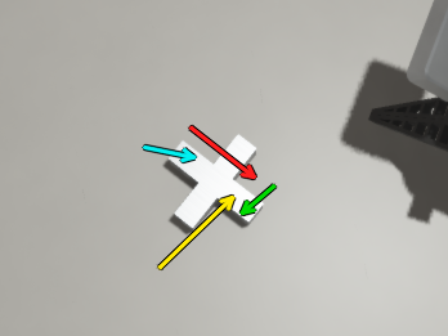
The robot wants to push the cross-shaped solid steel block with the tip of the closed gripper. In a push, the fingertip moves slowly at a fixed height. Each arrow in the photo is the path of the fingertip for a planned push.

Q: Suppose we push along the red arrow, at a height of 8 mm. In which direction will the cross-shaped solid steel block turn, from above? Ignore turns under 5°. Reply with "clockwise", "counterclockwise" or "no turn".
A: clockwise
